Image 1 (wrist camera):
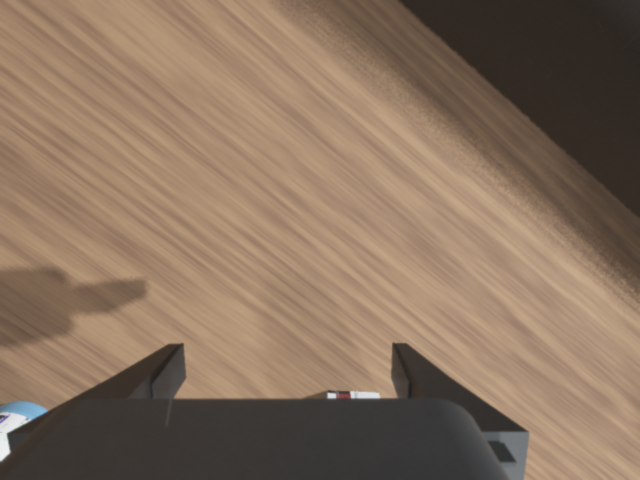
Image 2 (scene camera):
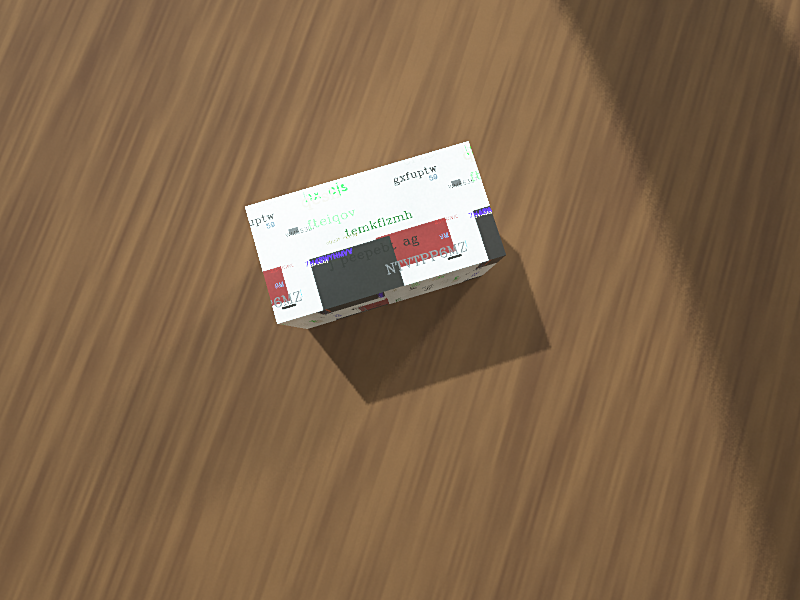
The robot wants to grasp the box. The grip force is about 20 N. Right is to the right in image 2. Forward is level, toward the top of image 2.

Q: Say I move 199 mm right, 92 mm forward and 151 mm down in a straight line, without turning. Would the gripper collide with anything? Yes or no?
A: Yes
